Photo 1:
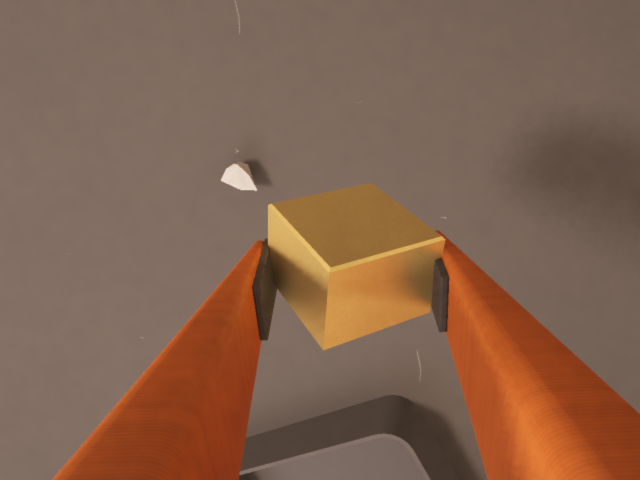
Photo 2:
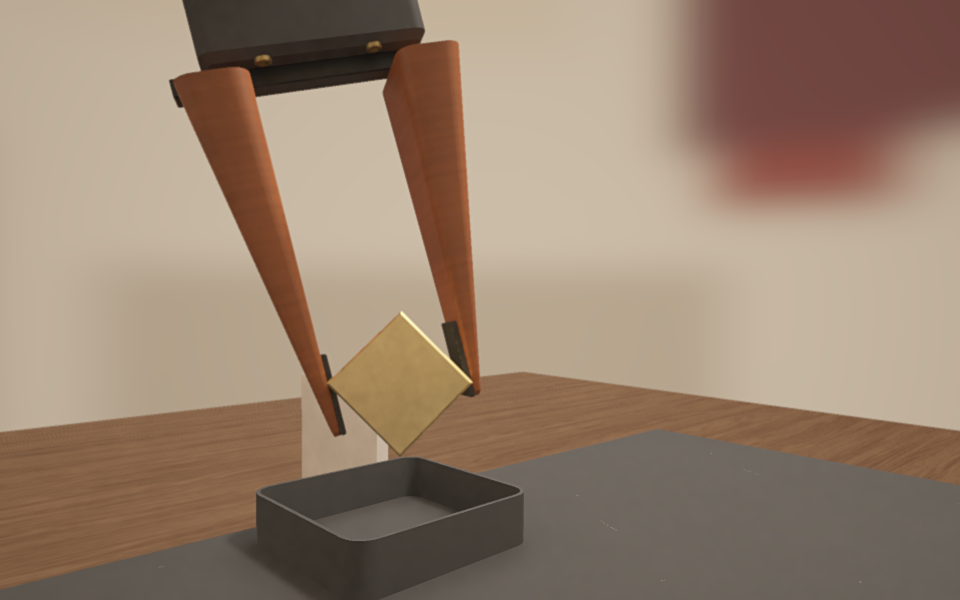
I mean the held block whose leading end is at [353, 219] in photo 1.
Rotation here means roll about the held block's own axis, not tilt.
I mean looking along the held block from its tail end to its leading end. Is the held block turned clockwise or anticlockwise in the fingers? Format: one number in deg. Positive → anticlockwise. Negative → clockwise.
-29
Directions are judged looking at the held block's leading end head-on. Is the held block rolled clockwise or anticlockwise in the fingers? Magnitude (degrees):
Anticlockwise, 29°
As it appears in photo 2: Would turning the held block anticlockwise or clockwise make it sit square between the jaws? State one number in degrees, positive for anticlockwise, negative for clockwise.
-29
